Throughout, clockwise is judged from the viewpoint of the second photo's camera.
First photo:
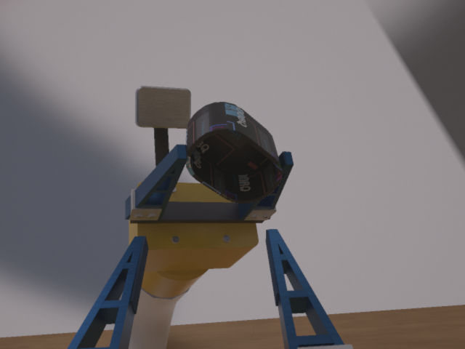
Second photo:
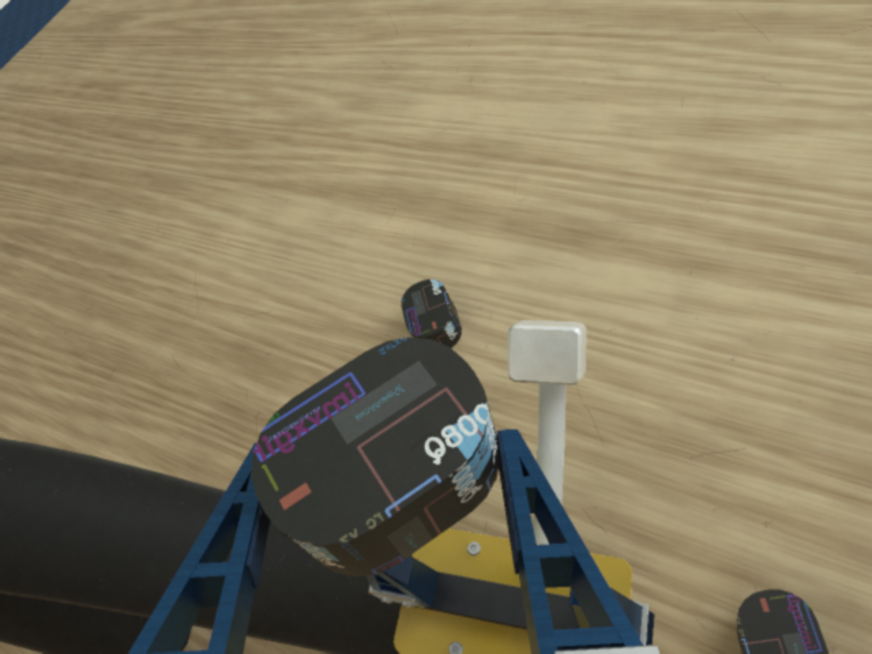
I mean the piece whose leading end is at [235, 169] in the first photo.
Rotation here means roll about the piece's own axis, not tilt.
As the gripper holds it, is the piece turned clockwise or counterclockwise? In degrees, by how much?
counterclockwise, 30 deg
